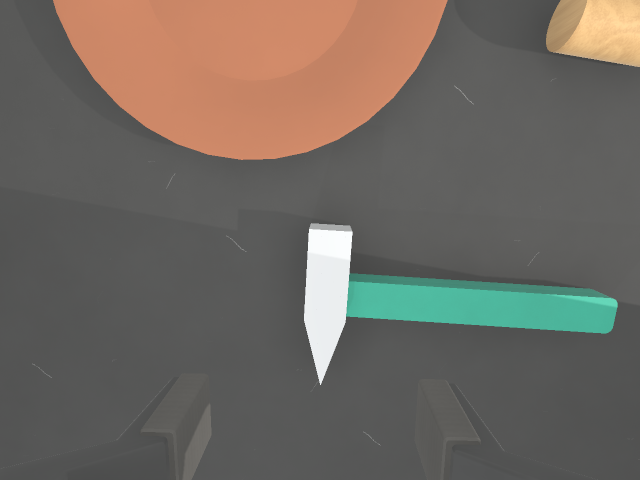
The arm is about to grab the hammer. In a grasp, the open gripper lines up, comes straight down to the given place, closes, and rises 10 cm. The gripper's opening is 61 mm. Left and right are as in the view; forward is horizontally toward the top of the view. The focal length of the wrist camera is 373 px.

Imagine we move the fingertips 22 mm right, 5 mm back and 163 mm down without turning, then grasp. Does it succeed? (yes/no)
no

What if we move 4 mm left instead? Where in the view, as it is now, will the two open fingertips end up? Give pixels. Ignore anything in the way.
(198, 405) and (403, 410)

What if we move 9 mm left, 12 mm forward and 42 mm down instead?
(218, 315) and (370, 318)

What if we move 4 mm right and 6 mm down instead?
(229, 393) and (423, 398)

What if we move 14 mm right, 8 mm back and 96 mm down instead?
(290, 312) and (400, 314)

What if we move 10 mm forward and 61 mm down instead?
(251, 303) and (385, 306)

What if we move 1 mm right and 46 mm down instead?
(246, 338) and (392, 341)
